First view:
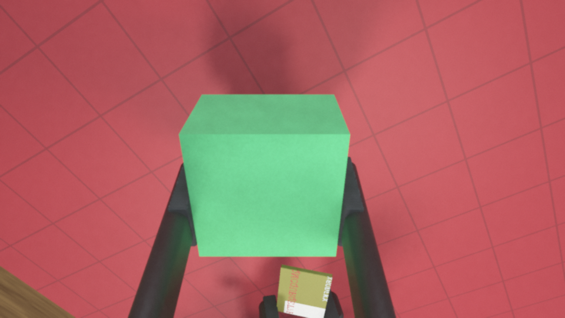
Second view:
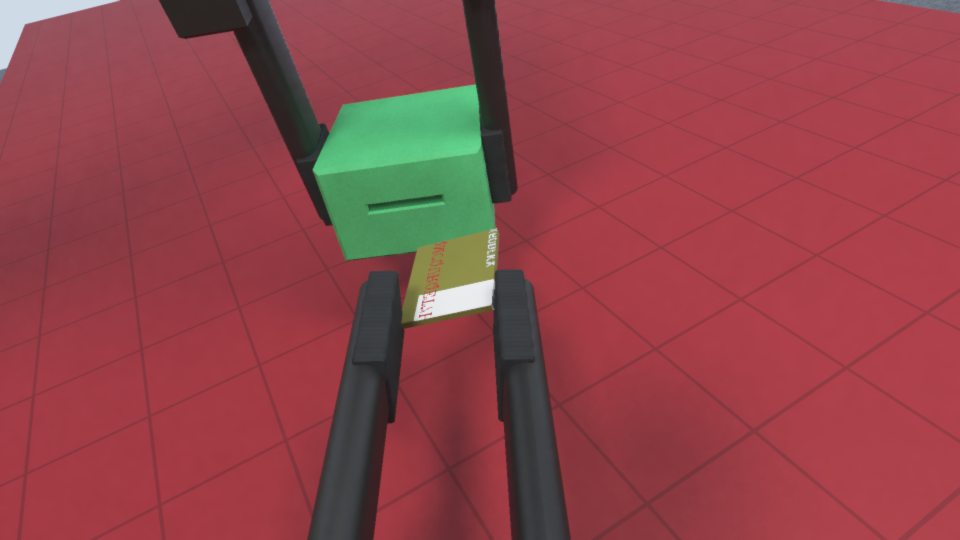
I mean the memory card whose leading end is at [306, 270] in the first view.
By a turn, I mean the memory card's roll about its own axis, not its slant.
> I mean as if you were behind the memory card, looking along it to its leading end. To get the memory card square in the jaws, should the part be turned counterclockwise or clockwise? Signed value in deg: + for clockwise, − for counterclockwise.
19
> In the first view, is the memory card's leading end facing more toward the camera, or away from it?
toward
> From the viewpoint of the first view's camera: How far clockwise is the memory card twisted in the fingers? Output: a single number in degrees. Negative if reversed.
19
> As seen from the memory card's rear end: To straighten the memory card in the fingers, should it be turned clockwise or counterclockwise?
clockwise
